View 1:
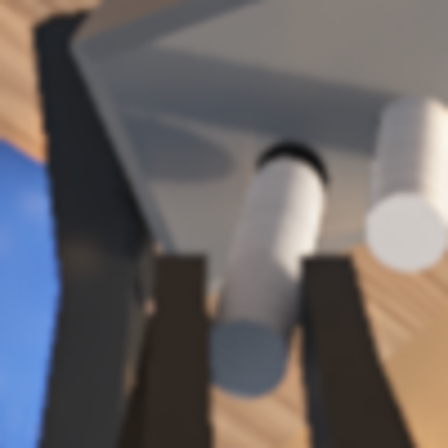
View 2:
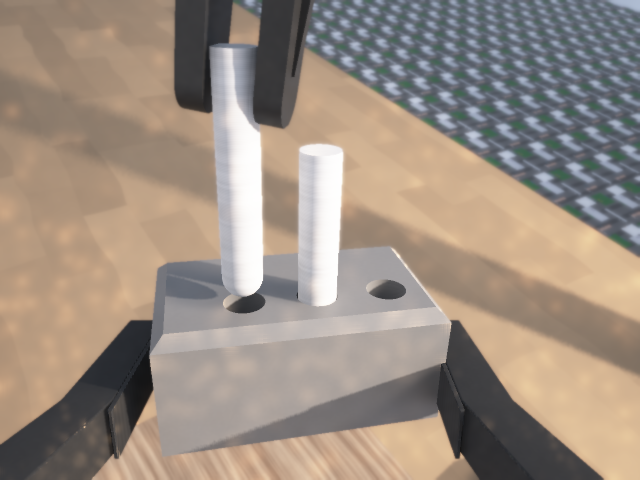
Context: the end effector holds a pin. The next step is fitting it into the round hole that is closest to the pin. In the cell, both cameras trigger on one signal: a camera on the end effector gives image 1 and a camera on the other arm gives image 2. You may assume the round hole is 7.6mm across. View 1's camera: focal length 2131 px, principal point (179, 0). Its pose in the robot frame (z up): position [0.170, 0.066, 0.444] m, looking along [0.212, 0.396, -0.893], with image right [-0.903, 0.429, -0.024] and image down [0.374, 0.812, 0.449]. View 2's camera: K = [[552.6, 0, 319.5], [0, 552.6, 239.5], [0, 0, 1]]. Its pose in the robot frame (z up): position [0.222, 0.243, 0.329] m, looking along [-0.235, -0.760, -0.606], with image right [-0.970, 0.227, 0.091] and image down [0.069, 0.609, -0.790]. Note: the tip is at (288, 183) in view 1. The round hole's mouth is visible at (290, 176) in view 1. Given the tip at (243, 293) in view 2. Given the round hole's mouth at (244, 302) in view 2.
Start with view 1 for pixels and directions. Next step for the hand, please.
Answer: It's lined up and straight, so slide it straight in.
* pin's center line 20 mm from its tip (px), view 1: (270, 257)
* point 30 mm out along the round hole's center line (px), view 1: (263, 291)
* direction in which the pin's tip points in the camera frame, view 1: [0.13, -0.26, 0.96]
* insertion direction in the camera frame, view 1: [0.13, -0.26, 0.96]
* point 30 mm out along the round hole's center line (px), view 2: (238, 139)
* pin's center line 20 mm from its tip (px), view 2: (239, 188)
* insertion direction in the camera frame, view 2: [-0.03, 0.91, 0.42]
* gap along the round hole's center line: 2 mm
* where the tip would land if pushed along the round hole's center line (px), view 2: (243, 302)
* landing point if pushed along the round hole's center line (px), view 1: (289, 177)
